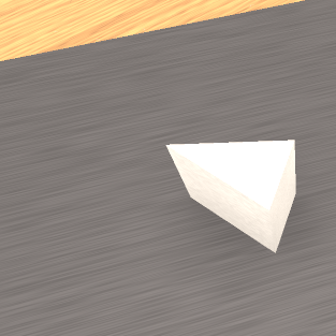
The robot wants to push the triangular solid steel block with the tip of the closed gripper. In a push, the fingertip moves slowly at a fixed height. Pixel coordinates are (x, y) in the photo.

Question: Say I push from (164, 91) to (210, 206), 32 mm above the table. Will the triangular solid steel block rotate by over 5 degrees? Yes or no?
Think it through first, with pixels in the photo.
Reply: In the photo, it goes mostly down.
The center of mass is at (248, 191). Projected to the push's height, it's at (245, 177).
The push's line passes left of the center of mass.
Pushing down, left of the center of mass, turns it counterclockwise.
Answer: Yes
